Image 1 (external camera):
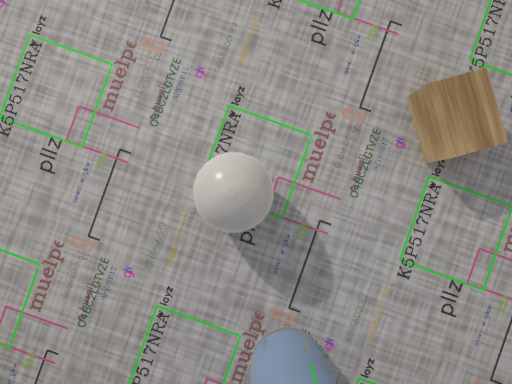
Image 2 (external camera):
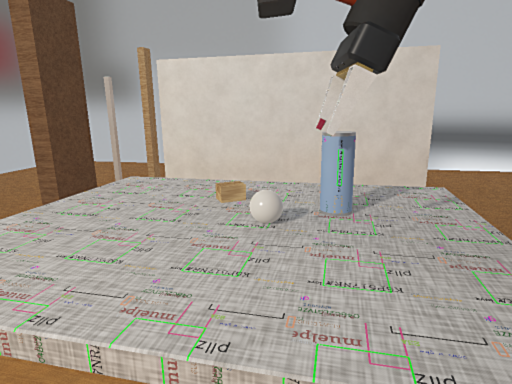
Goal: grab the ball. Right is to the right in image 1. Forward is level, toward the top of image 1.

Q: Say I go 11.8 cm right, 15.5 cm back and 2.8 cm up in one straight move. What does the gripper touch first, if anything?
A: Nothing
